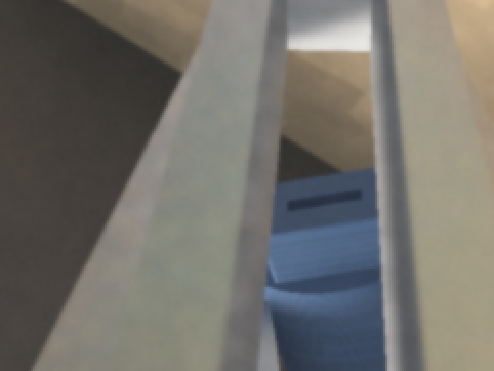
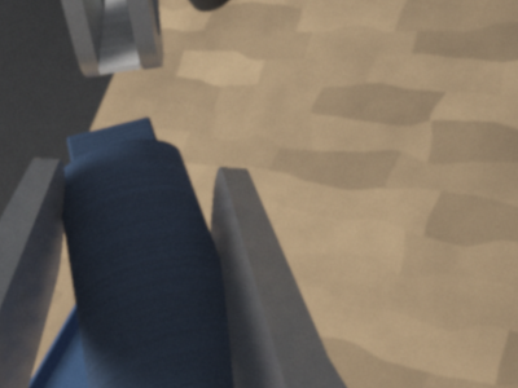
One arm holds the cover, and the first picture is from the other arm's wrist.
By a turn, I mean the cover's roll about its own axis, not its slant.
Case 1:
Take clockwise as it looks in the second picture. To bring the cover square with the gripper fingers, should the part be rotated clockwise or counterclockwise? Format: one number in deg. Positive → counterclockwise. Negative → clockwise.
-11

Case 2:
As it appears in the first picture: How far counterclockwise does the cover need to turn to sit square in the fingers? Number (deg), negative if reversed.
11

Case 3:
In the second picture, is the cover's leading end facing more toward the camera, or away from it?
Away

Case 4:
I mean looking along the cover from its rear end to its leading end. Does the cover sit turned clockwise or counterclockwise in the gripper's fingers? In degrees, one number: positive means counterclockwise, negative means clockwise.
11
